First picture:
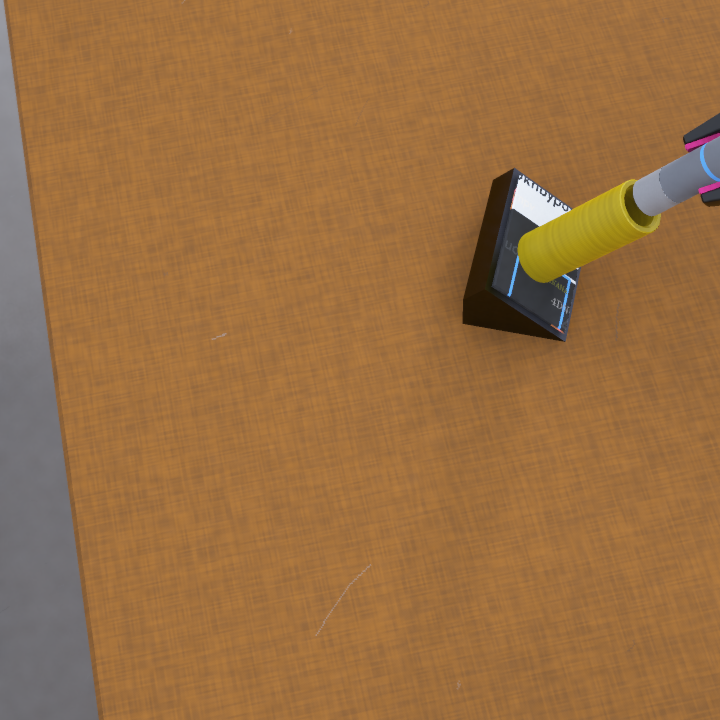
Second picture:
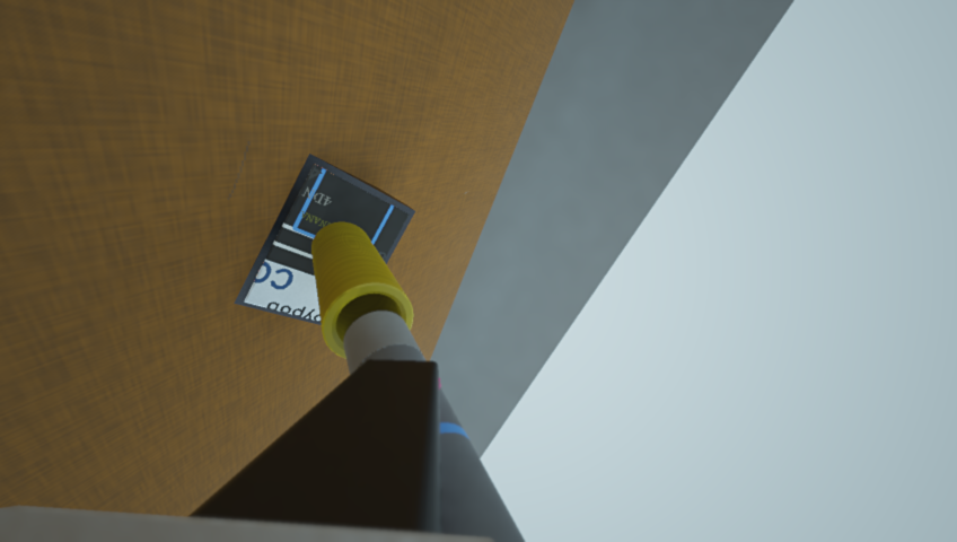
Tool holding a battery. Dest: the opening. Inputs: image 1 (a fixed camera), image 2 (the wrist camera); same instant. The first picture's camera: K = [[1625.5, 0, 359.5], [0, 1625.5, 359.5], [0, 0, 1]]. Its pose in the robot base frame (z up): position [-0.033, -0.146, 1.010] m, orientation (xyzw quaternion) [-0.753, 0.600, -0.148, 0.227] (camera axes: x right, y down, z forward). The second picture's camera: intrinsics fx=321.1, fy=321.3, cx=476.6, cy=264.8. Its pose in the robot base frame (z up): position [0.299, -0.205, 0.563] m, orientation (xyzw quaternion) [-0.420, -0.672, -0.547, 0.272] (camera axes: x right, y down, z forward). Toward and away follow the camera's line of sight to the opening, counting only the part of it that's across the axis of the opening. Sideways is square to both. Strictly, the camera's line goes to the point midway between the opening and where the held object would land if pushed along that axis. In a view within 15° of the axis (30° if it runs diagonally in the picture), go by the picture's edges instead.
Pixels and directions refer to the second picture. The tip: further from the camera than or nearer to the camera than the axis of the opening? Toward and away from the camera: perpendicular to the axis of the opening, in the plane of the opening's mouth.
Further
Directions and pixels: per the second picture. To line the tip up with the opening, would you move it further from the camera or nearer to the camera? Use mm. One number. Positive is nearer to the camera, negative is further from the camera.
+2
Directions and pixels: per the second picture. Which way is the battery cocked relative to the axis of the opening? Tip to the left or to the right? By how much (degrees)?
0 degrees
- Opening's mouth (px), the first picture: (641, 206)
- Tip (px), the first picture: (646, 198)
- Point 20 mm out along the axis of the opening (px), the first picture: (681, 185)
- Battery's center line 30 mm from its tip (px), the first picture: (707, 165)
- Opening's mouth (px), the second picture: (370, 324)
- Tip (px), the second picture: (376, 337)
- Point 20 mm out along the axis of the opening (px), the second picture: (391, 378)
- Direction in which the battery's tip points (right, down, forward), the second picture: [-0.46, -0.37, 0.81]
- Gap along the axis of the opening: 4 mm
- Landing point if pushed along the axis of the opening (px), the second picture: (373, 329)
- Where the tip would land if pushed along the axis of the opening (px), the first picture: (639, 201)
